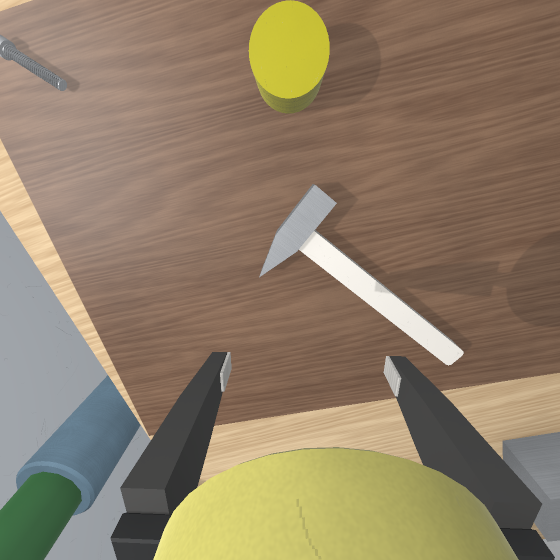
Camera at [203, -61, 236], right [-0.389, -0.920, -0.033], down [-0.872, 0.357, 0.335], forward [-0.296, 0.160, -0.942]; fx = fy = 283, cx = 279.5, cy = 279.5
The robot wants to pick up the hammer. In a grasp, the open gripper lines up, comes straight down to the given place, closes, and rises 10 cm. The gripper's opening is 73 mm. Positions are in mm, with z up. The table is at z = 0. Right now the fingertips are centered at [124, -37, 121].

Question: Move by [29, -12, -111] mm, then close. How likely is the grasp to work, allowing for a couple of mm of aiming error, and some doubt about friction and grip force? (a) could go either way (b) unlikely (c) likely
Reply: a

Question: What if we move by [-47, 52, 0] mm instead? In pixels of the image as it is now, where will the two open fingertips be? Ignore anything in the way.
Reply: [184, 455] and [315, 459]

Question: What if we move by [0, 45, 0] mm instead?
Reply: [151, 388] and [296, 391]

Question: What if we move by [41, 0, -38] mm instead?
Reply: [212, 262] and [342, 264]

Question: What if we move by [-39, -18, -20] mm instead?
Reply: [294, 383] and [423, 386]
